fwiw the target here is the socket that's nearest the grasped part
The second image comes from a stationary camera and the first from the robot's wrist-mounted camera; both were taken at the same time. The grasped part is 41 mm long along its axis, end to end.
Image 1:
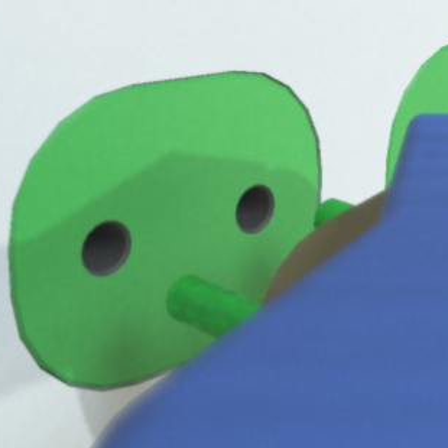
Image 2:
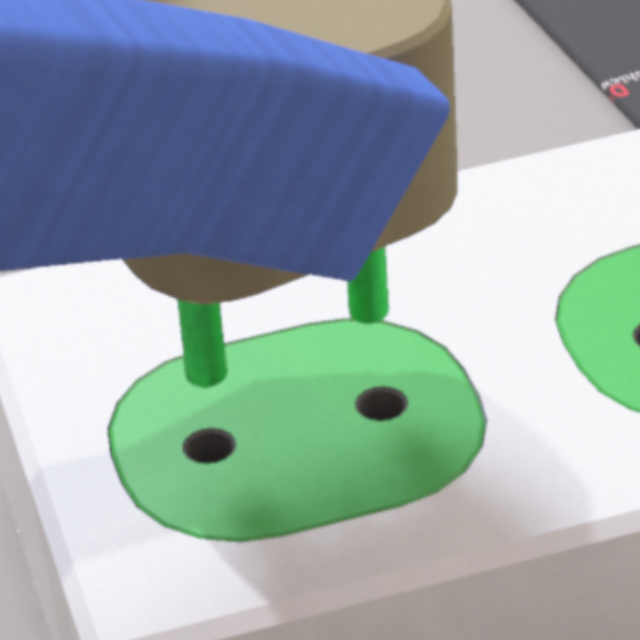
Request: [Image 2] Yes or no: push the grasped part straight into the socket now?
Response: No. Roll the grasped part 11 deg clockwise, as seen from its tail end. Then guide it straight in.
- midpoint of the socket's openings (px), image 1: (185, 227)
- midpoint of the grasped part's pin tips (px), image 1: (257, 253)
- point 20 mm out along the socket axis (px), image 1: (325, 281)
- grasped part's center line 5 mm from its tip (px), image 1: (293, 267)
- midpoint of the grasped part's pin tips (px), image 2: (288, 345)
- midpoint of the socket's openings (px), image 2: (295, 424)
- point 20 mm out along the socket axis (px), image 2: (283, 275)
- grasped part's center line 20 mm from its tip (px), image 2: (275, 190)
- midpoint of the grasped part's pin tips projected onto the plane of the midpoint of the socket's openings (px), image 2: (295, 423)
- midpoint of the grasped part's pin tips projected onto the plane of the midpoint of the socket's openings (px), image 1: (185, 226)
